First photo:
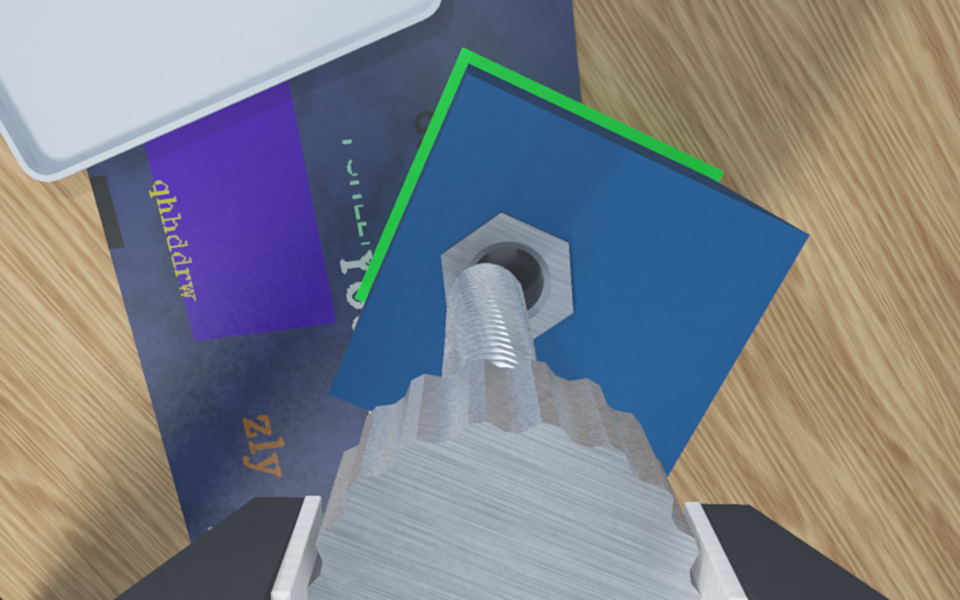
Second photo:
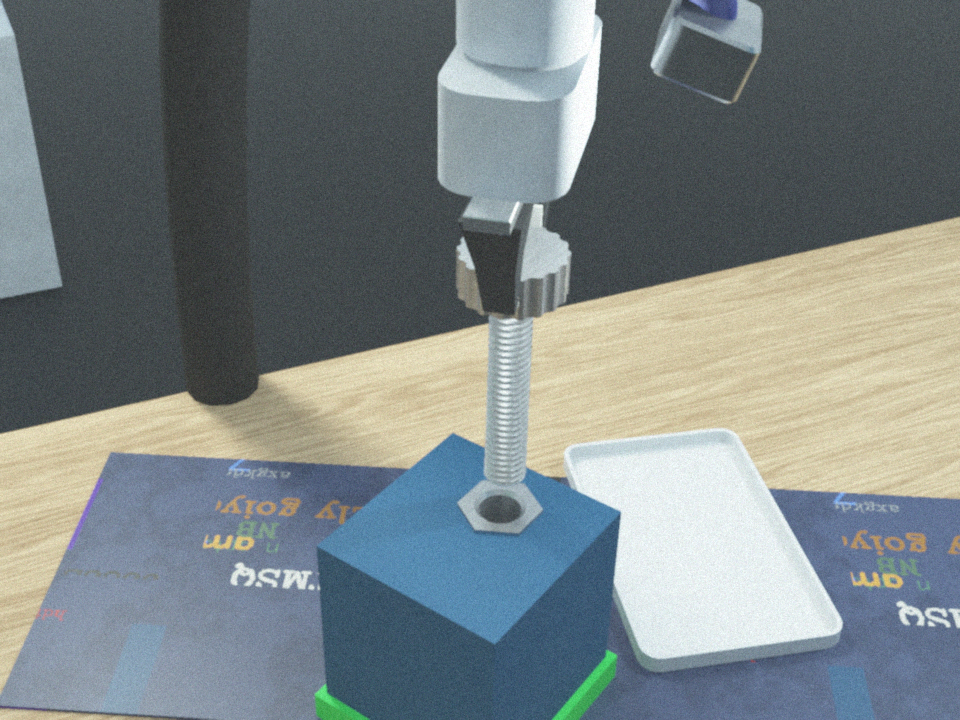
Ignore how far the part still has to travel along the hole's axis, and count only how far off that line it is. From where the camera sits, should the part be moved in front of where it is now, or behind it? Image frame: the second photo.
in front
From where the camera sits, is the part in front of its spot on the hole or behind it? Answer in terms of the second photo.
behind
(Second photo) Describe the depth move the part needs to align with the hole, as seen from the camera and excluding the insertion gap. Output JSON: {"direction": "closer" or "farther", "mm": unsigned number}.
{"direction": "closer", "mm": 6.2}
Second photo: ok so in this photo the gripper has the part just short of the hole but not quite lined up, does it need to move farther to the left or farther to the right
farther to the left
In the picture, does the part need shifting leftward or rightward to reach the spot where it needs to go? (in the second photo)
It needs shifting leftward.
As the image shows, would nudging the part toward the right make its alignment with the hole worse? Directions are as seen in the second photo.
Yes
